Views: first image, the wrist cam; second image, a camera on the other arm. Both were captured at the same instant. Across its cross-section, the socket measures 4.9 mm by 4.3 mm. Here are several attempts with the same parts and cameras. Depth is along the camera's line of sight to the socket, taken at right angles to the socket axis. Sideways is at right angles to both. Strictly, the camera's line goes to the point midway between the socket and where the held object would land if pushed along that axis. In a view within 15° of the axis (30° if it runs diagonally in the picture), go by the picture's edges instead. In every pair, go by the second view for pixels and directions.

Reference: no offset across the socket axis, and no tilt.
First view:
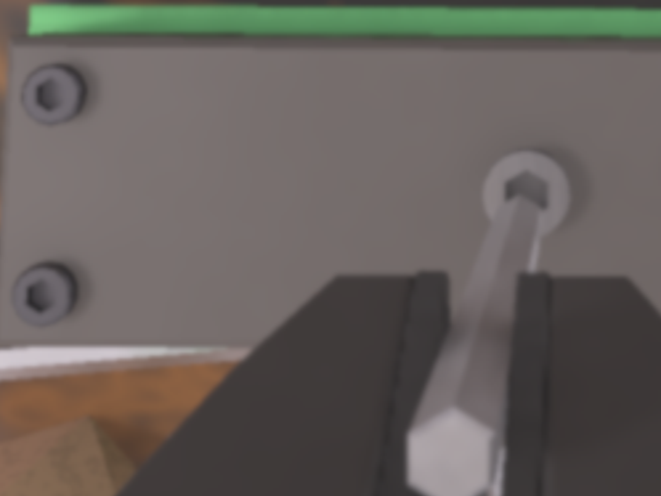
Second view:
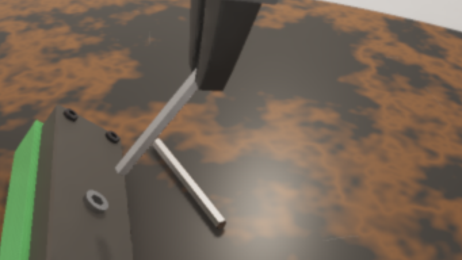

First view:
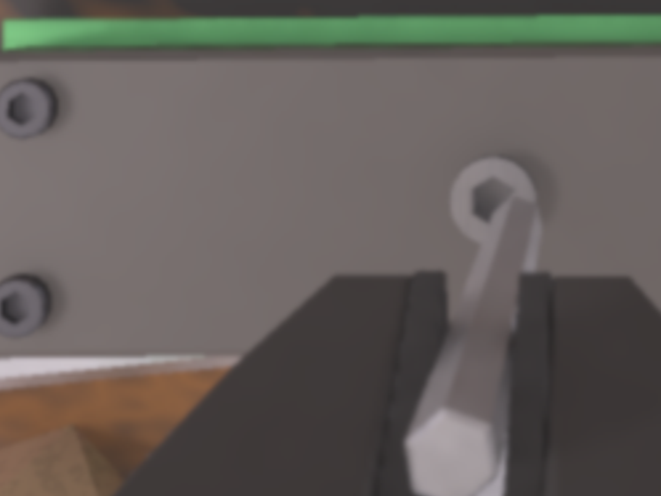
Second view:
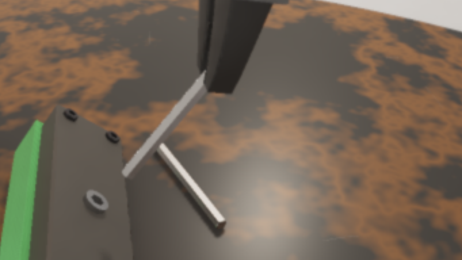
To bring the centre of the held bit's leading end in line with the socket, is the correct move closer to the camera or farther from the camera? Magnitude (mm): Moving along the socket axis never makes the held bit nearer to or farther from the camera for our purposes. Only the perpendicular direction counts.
Farther, 2.6 mm
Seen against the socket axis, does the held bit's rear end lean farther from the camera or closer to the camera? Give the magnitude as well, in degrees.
0°
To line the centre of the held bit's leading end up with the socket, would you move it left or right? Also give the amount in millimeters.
Left, 2.2 mm
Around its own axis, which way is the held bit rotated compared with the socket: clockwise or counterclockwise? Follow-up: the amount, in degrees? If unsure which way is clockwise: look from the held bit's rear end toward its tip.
Counterclockwise, 10°
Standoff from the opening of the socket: 15.0 mm

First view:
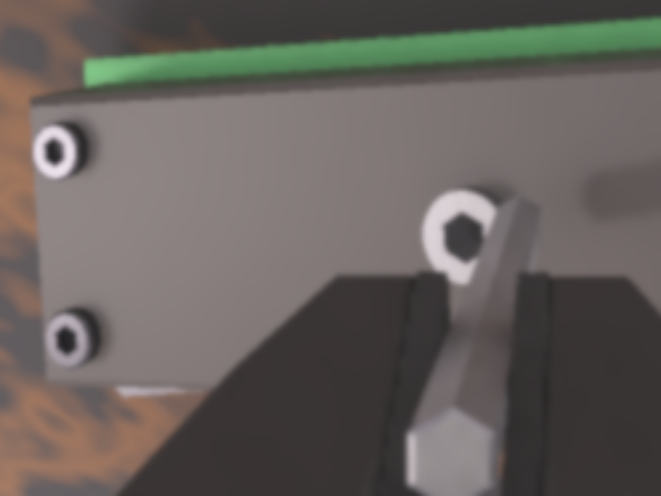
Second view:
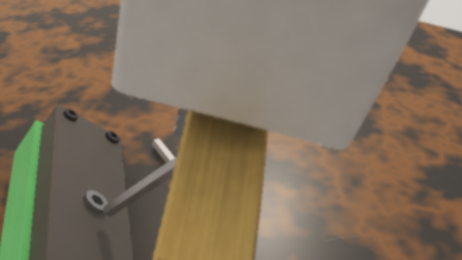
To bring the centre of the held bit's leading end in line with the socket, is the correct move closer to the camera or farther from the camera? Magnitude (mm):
Farther, 5.4 mm
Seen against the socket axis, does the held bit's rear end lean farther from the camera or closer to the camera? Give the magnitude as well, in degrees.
Closer, 19°
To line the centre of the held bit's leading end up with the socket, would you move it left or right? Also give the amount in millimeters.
Left, 4.8 mm
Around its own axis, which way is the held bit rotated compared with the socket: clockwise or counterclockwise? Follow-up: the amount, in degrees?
Clockwise, 6°
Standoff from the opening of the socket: 2.7 mm

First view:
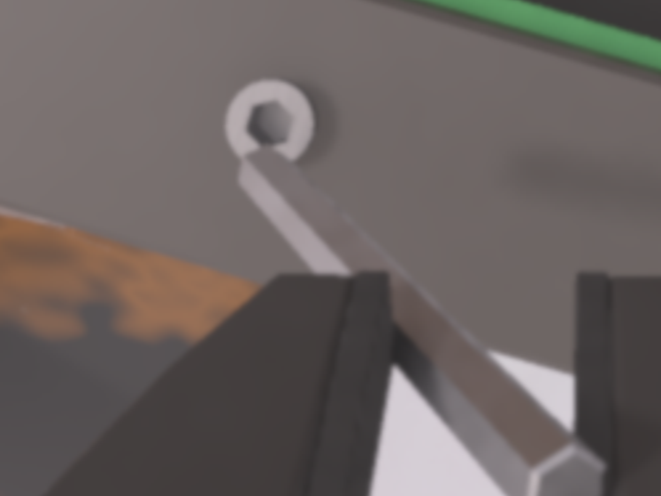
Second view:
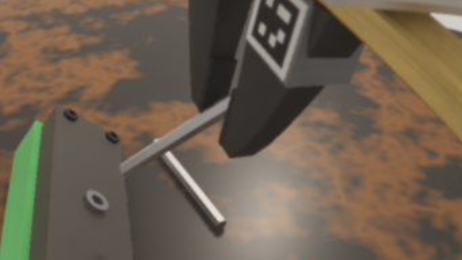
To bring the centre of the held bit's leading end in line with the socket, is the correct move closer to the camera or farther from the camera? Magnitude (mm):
Farther, 3.5 mm
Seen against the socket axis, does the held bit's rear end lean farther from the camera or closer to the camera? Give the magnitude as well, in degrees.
Closer, 25°
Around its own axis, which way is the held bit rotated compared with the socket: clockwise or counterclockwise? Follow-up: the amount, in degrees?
Counterclockwise, 8°
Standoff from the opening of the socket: 16.4 mm

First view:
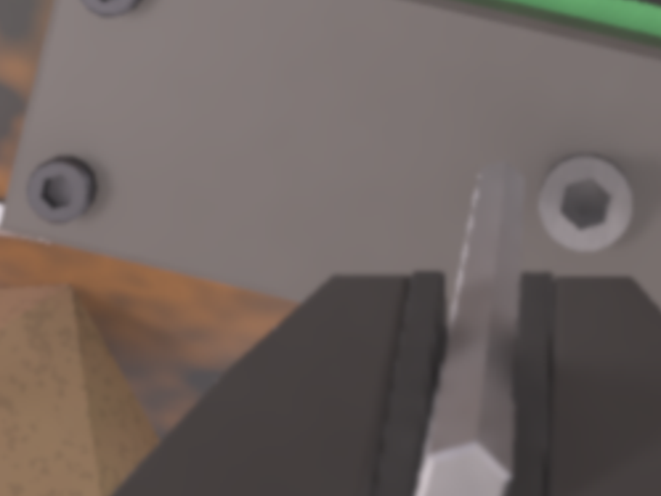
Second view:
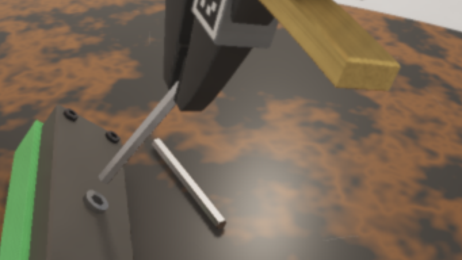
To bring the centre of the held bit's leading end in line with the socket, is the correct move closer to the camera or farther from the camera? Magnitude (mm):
Closer, 7.4 mm
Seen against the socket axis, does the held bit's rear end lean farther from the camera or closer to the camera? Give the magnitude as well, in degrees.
Closer, 3°
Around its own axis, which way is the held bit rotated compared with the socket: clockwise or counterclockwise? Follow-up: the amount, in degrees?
Clockwise, 2°
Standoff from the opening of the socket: 3.1 mm

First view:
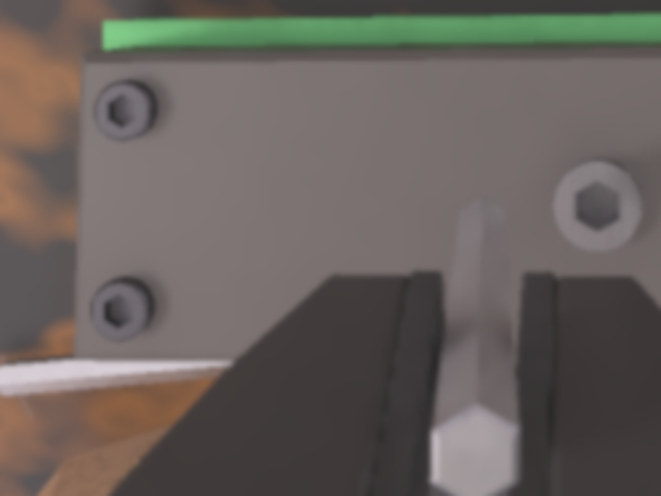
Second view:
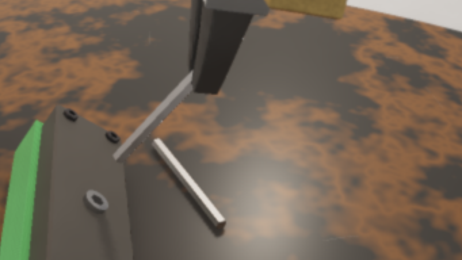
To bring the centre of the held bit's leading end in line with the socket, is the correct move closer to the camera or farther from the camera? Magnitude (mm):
Closer, 8.8 mm
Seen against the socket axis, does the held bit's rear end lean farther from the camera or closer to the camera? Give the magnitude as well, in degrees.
Closer, 7°
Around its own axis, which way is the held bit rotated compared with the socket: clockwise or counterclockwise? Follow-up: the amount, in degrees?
Clockwise, 1°
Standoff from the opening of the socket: 11.7 mm
